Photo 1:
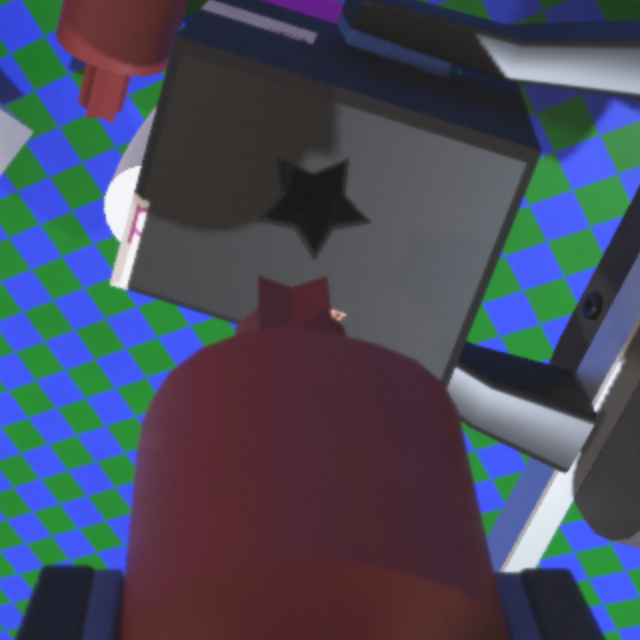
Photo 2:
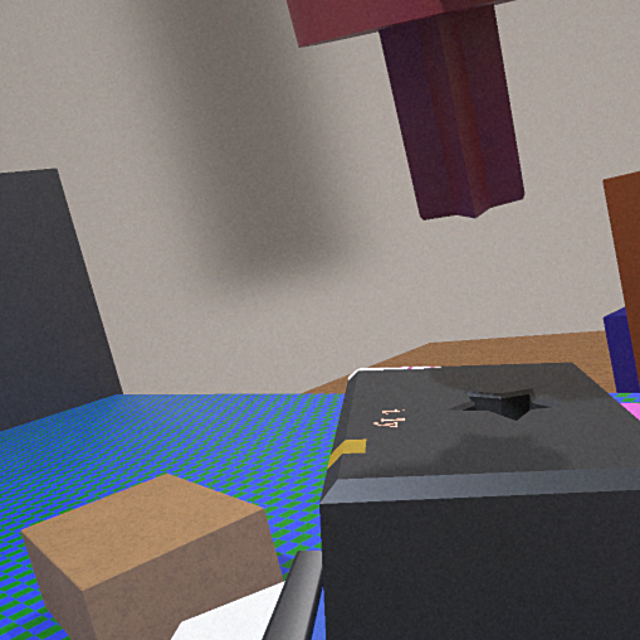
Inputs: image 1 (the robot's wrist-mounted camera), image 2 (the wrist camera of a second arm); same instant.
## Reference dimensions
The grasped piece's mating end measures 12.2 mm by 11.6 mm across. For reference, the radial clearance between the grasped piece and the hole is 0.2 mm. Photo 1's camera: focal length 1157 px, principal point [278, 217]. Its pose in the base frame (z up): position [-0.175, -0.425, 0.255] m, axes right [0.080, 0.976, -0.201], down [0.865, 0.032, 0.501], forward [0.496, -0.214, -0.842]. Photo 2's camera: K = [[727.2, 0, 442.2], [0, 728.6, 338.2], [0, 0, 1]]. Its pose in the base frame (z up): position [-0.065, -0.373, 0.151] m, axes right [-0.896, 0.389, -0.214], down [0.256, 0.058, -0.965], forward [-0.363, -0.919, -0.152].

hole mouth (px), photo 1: [313, 204]
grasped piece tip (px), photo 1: [290, 311]
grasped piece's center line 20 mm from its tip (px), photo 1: [298, 444]
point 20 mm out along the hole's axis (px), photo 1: [299, 264]
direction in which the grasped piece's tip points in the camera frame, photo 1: [-0.03, -0.57, 0.82]
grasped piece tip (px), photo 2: [472, 206]
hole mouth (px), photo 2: [505, 402]
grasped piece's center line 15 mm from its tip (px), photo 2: [445, 71]
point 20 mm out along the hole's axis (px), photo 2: [505, 238]
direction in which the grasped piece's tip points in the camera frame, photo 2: [0.20, 0.90, 0.38]
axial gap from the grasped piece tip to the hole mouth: 23.7 mm
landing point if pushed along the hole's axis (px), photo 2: [473, 404]
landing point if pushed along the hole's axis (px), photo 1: [309, 233]
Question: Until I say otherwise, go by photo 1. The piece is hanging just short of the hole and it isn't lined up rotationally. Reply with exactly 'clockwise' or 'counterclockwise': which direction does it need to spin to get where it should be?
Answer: counterclockwise
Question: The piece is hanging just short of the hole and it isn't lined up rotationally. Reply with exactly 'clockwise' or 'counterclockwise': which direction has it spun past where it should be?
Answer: clockwise
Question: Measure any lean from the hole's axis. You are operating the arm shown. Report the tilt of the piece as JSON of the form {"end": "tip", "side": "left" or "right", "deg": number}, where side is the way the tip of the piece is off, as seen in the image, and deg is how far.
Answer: {"end": "tip", "side": "left", "deg": 11}
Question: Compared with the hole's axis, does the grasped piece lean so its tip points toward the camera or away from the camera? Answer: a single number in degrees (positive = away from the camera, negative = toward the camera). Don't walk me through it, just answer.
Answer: -13
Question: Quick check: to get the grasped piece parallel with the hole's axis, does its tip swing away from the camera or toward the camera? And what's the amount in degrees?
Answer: 13 degrees away
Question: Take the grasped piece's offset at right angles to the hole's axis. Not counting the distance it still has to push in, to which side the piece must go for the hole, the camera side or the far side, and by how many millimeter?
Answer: To the camera side, 4.0 mm.
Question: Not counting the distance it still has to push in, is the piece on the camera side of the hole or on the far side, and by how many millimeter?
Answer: On the far side, 4.0 mm.
